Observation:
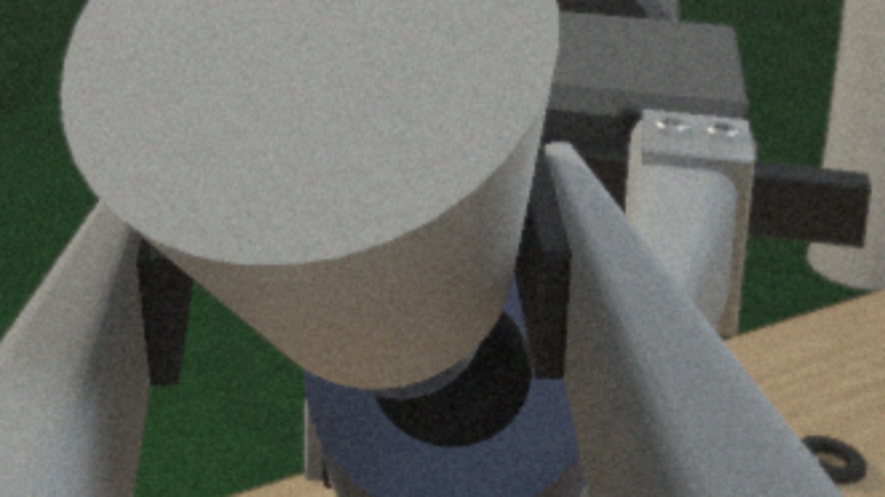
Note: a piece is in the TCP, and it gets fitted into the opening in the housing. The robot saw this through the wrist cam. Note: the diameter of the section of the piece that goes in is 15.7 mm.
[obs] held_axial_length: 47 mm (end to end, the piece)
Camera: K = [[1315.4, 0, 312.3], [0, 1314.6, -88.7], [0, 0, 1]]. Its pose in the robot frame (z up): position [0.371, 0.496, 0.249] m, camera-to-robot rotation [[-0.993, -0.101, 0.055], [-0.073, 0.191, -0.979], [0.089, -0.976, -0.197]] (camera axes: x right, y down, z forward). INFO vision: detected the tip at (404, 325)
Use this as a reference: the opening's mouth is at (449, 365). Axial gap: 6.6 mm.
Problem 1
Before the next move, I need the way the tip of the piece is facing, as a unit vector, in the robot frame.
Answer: [-0.24, -0.57, -0.79]

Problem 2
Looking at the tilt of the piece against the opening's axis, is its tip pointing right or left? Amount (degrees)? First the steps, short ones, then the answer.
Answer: Tip at (404, 325)
30 mm back along its center line: (346, 158)
If it were straight, that would be at (378, 159)
The difference has a component of 32.3 px left
At about 11.99 px/mm, that's 32.3 / 11.99 = 2.7 mm
Its back end leans asin(2.7 / 30) = 5° that way, so its tip points right
Answer: Right, 5°

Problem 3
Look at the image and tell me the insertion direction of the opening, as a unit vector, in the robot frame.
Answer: [-0.15, -0.58, -0.80]

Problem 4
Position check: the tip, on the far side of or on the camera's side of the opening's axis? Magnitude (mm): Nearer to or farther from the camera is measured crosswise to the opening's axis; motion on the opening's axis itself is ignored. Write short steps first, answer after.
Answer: Tip at (404, 325), opening at (449, 365)
Gap along the axis ≈ 6.6 mm
Pushed straight in, it lands at (409, 354)
Its miss has a component of 15.9 px away from the camera
Scale that way ≈ 9.37 px/mm
Offset = 15.9 / 9.37 = 1.7 mm
Answer: Far side, 1.7 mm

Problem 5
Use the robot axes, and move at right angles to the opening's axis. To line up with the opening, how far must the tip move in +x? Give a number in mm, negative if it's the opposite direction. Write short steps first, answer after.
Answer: Move right ≈ 3.9 mm, along [-0.97, -0.06, 0.23]
Move away from the camera ≈ -1.7 mm, along [0.18, -0.81, 0.56]
x: 3.9 × -0.97 + -1.7 × 0.18 = -4.1 mm
Answer: -4.1

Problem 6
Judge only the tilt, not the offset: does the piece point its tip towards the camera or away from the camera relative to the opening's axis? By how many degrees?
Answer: Towards, 1°

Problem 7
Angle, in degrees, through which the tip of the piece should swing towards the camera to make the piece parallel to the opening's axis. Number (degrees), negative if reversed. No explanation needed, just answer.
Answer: -1

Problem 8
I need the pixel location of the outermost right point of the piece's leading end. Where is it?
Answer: (478, 313)

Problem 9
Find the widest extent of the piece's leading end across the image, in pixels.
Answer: 149 px

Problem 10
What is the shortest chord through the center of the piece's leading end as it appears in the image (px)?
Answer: 138 px

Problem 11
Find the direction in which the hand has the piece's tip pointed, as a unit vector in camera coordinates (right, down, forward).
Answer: [0.21, 0.68, 0.70]

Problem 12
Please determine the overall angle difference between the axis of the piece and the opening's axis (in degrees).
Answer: 5°
